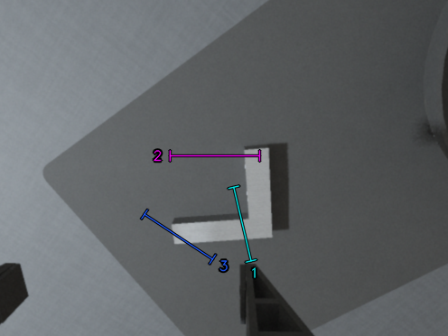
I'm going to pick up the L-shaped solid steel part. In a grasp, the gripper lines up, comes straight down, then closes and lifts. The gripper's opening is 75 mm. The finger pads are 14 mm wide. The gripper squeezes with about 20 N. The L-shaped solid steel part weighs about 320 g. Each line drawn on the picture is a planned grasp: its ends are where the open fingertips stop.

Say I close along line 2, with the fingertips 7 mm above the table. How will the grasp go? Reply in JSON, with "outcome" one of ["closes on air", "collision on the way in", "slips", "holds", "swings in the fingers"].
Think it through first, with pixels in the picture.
Open fingertips: (170, 155) and (259, 155)
Way in: a finger hits the L-shaped solid steel part at (262, 150).
Answer: {"outcome": "collision on the way in"}
